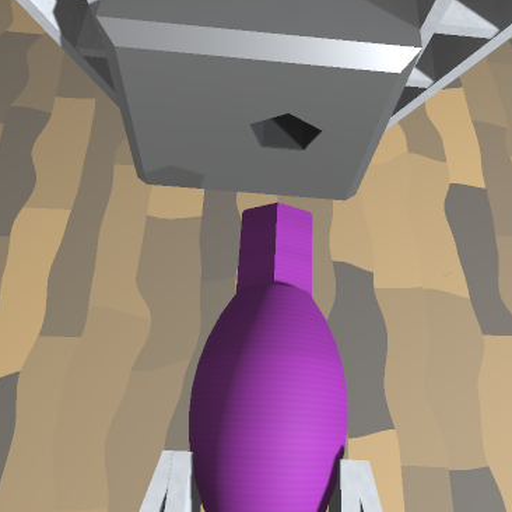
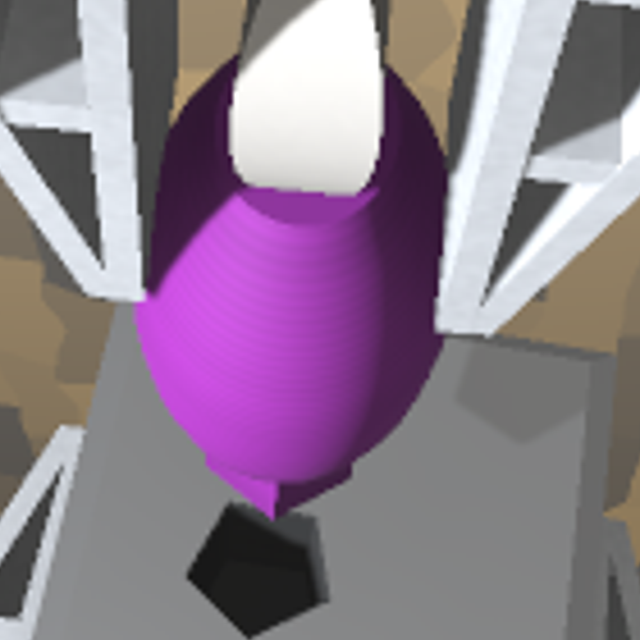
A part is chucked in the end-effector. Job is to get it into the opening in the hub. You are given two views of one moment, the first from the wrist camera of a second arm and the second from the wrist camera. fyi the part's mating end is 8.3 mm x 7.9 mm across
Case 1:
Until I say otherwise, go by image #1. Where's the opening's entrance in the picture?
(284, 133)
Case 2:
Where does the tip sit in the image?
(277, 214)
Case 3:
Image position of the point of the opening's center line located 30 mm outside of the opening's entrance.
(270, 403)
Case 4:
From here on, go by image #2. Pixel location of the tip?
(280, 455)
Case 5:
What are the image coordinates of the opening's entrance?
(261, 566)
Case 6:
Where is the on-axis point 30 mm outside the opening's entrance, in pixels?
(284, 339)
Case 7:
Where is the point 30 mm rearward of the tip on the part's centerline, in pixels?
(306, 141)
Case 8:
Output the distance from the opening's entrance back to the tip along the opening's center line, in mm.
9 mm
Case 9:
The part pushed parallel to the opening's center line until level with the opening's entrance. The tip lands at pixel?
(273, 517)
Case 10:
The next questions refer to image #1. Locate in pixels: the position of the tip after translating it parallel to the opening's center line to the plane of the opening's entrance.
(281, 146)
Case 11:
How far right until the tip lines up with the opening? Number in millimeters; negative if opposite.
0
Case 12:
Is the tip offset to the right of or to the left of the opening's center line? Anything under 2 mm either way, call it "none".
none
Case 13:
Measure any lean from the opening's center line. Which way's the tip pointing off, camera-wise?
Toward the camera.
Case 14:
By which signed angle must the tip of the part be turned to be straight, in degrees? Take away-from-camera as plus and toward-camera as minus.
+3.6°
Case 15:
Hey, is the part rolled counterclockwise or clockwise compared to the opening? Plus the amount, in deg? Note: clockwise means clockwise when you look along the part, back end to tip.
Counterclockwise, 4.6°
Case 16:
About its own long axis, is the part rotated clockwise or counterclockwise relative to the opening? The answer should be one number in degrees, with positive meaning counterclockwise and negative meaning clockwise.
4.6
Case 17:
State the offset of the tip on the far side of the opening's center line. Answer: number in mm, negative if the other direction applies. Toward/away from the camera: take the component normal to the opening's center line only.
3
